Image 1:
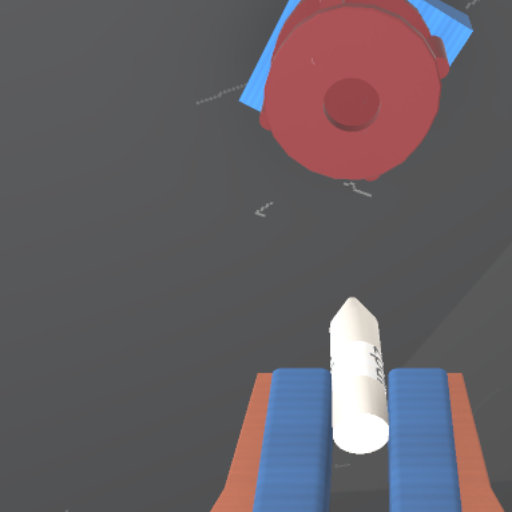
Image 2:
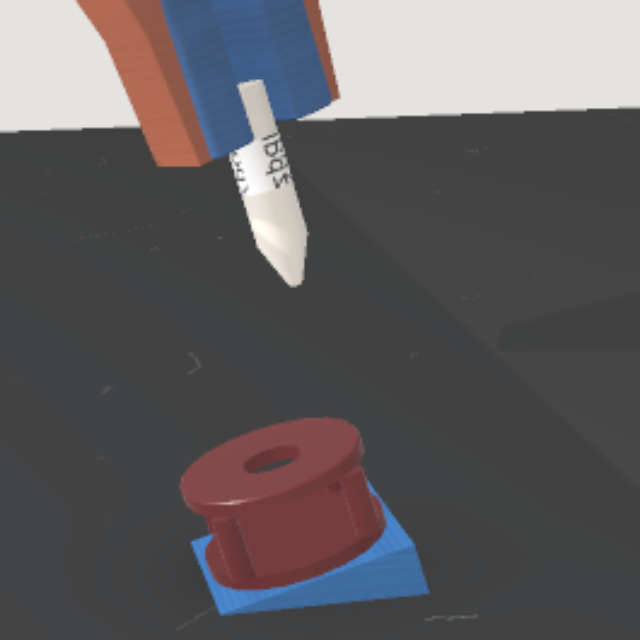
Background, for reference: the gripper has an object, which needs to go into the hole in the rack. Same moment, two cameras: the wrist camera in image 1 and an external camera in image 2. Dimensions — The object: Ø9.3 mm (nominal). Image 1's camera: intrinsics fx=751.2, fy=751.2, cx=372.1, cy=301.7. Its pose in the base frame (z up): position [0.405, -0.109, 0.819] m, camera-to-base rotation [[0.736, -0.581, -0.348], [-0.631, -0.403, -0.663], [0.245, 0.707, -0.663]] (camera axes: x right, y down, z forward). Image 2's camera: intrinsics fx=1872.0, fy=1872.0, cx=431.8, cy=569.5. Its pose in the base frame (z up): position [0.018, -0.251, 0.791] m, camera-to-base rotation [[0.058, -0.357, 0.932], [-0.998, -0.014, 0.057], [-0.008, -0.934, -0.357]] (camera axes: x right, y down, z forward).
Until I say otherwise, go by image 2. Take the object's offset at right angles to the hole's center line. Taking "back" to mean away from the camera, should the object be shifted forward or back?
back

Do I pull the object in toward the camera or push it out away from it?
Push it out away from the camera, 20.3 mm.

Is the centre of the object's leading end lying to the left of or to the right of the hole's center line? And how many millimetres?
right, 14.5 mm

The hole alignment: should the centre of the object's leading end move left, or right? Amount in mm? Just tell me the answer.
left, 14.5 mm

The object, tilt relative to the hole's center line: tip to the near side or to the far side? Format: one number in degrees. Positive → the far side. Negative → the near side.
-4

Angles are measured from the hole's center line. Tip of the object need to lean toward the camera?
No
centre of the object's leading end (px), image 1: (352, 301)
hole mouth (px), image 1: (351, 105)
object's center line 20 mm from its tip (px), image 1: (356, 368)
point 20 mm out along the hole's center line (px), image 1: (351, 148)
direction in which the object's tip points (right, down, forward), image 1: [-0.06, -0.59, 0.80]
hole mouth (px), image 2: (272, 459)
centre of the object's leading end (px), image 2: (296, 284)
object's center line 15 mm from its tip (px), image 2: (271, 204)
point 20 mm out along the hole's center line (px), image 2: (241, 366)
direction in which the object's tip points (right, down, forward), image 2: [0.26, 0.90, 0.35]
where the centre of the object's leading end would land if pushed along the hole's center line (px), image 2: (354, 470)
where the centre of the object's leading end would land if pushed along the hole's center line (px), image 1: (353, 203)
